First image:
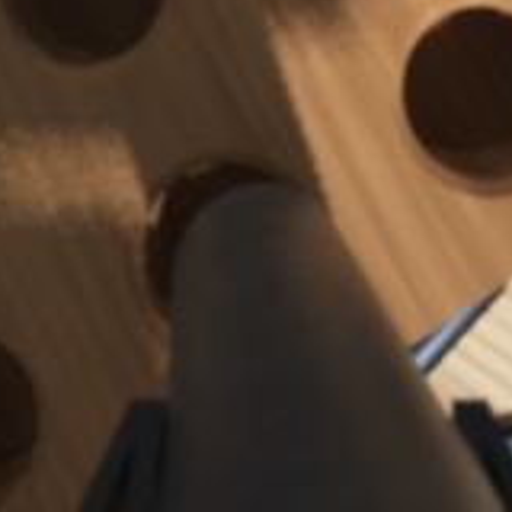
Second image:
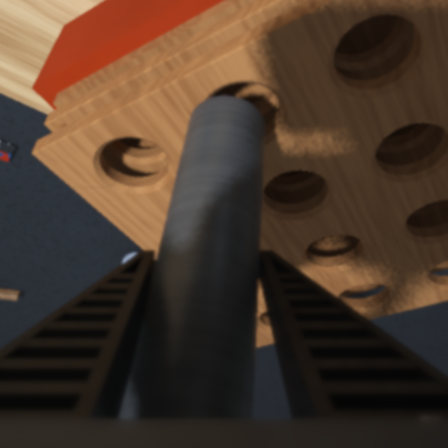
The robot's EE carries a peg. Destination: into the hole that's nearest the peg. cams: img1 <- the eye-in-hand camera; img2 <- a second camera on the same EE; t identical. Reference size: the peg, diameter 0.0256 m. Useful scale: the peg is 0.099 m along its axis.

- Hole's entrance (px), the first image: [225, 257]
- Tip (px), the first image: [261, 277]
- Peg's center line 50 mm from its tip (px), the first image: [301, 440]
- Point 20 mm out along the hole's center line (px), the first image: [212, 304]
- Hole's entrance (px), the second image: [243, 118]
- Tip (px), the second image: [226, 127]
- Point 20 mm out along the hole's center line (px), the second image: [246, 157]
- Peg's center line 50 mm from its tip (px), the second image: [209, 253]
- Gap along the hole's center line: 6.0 mm
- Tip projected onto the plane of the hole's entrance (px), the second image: [226, 116]
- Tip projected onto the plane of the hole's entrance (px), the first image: [263, 264]
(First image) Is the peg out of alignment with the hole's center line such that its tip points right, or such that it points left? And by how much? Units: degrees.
Left, 6 degrees
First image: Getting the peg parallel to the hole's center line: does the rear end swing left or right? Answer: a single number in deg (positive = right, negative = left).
-6
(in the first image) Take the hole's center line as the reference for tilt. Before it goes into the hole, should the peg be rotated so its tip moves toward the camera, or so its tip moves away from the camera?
It should be rotated so its tip moves toward the camera.
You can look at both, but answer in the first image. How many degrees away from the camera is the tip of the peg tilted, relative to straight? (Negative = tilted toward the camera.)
2°
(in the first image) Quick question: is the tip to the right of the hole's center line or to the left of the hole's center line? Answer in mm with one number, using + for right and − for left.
5.9
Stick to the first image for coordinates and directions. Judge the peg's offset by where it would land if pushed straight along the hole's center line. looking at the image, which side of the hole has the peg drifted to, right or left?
right
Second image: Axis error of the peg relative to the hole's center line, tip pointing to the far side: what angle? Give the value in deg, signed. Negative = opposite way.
0
